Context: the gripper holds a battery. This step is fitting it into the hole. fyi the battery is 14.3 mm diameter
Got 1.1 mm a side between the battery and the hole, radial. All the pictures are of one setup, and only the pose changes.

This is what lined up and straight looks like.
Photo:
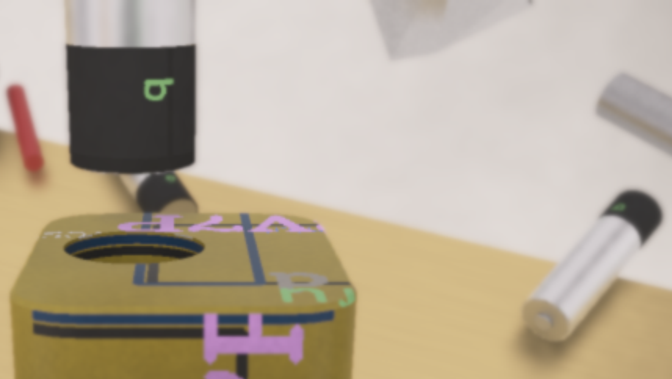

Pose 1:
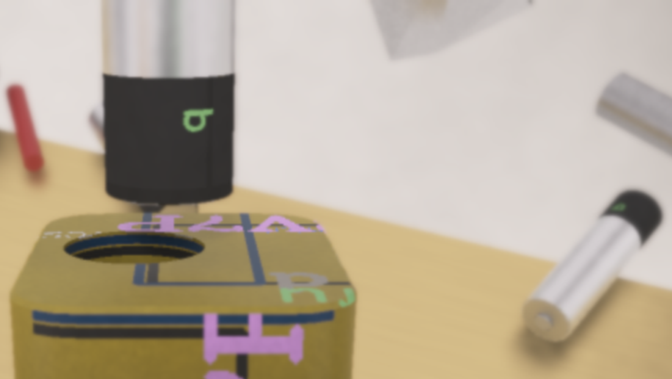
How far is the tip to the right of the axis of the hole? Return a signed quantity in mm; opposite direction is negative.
4.1
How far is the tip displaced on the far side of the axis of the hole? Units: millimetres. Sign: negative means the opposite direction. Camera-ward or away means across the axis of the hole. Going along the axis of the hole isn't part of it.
-3.4
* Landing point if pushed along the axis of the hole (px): (169, 253)
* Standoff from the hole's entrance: 6.7 mm

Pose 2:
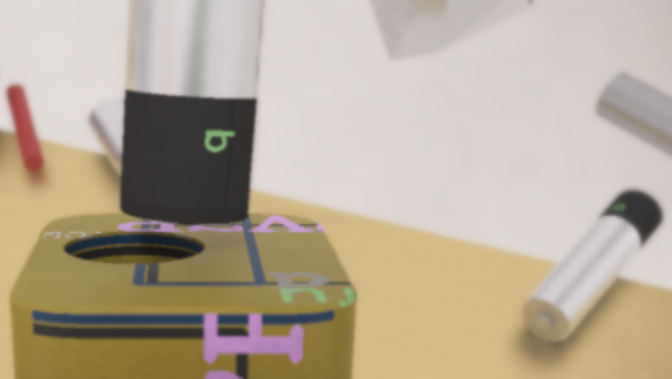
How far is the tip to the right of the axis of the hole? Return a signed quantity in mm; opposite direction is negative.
5.6
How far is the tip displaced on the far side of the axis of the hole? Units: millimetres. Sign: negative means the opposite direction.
-5.0
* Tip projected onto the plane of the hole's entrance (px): (183, 256)
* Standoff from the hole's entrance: 4.7 mm

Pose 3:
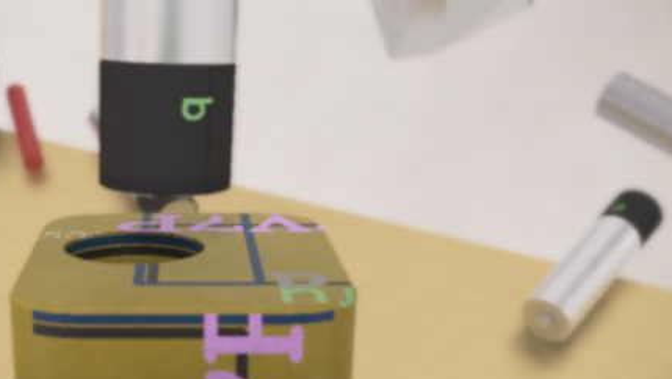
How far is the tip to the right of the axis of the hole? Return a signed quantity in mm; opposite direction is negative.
3.5
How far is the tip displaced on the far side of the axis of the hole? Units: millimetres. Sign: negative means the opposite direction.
-7.2
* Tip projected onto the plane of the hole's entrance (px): (165, 261)
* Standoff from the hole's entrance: 8.2 mm

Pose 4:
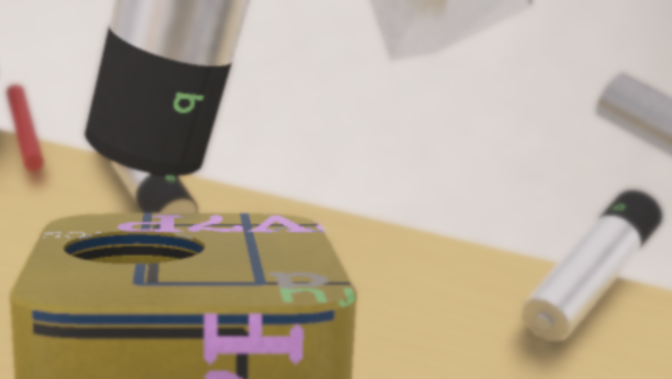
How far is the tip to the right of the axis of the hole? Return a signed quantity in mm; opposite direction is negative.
1.2
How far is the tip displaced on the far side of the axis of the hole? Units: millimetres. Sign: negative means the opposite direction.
4.2
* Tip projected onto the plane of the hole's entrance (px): (144, 238)
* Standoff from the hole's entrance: 10.3 mm

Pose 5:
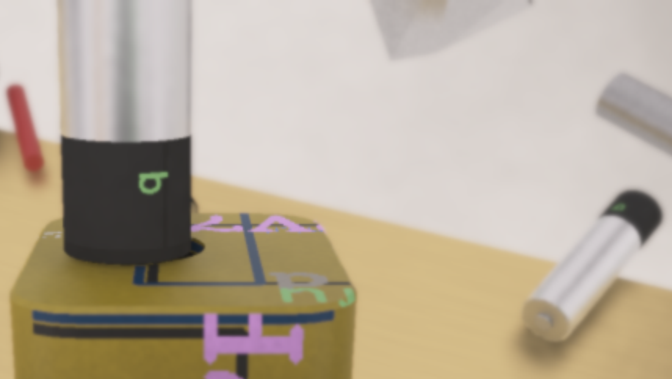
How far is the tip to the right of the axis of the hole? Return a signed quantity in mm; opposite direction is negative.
-0.8
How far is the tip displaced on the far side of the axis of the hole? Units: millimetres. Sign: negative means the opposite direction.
-4.5
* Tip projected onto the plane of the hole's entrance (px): (127, 256)
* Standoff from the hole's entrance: 0.4 mm
